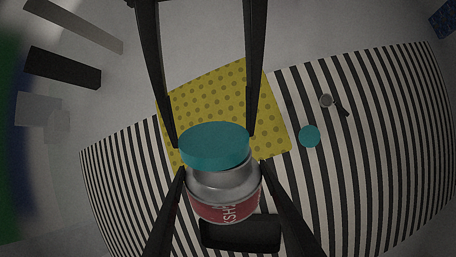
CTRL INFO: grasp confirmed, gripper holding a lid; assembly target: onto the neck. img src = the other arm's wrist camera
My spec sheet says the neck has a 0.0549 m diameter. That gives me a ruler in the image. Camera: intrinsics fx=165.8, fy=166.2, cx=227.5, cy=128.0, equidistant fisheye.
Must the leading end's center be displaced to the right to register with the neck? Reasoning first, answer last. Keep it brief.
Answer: Leading end at [214, 148], neck at [220, 151]
Gap along the axis ≈ 3.3 mm
Pushed straight on, it lands at [214, 151]
Its miss has a component of 5.8 px to the left
Scale that way ≈ 1.14 px/mm
Offset = 5.8 / 1.14 = 5.1 mm
=> Yes
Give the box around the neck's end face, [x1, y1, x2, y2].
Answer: [191, 136, 250, 171]
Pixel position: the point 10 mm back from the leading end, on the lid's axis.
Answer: [213, 138]
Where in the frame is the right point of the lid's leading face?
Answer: [248, 145]
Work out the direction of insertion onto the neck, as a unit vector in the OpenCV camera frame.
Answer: [0.05, 0.89, 0.46]
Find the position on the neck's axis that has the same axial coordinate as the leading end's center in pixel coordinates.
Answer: [220, 147]
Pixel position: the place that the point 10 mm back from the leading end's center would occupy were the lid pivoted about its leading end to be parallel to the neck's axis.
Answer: [213, 138]
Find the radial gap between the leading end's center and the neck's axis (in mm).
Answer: 5.1 mm
